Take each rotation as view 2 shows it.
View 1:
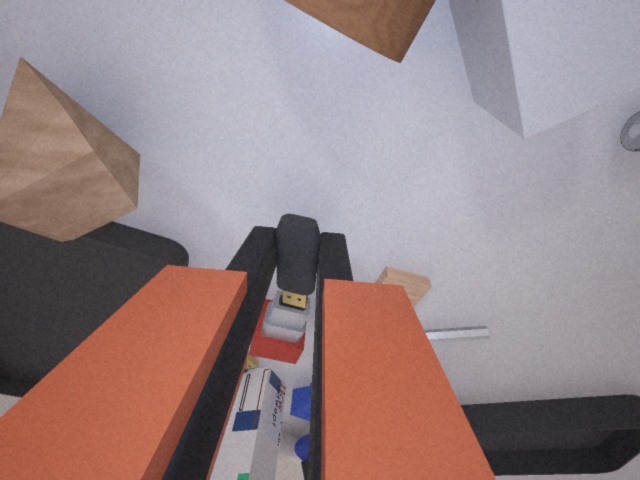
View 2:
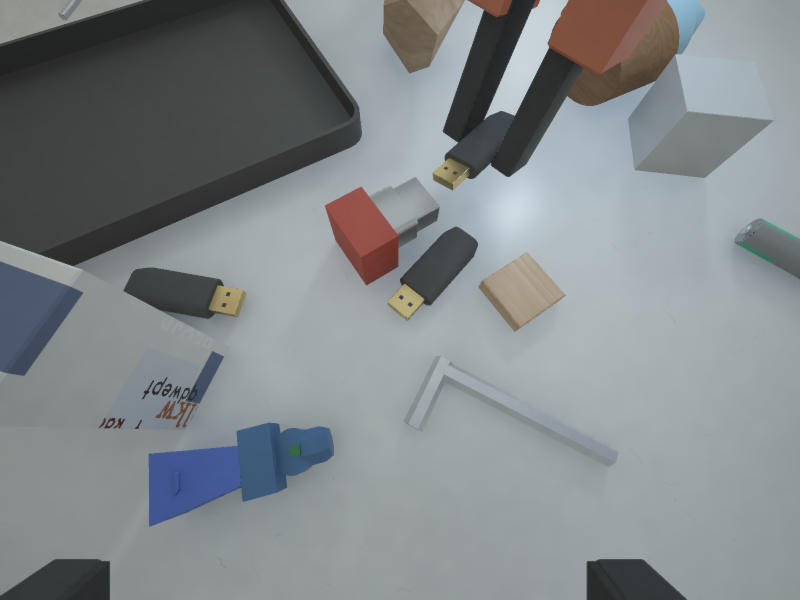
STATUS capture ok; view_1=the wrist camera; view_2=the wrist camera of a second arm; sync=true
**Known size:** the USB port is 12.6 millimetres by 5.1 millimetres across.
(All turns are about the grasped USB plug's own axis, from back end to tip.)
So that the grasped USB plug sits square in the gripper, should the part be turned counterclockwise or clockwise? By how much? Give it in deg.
Clockwise, 12°
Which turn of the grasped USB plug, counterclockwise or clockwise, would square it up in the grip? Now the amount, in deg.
Clockwise, 12°
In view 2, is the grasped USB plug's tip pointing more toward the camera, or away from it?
Toward
